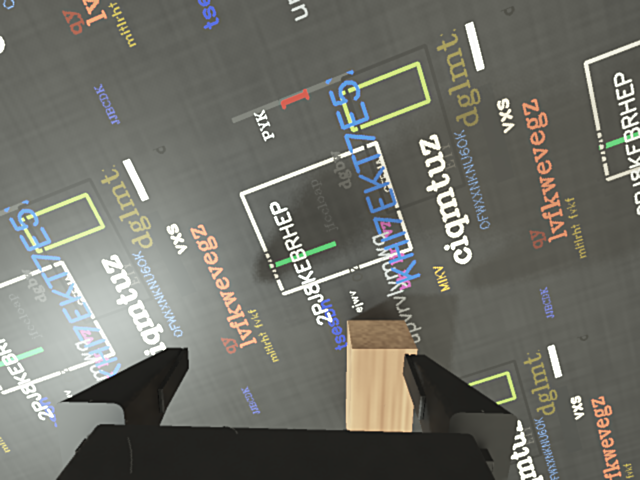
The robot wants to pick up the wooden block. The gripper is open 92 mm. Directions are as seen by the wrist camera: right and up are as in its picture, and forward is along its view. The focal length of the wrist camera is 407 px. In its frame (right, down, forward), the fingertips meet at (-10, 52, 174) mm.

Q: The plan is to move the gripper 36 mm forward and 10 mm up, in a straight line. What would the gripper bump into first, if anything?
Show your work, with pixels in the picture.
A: Path of the gripper's tip: (296, 360) to (300, 321)
Height above the table: 43 mm to 6 mm
After 15 mm, a finger hits the wooden block at (397, 348).
Answer: The wooden block
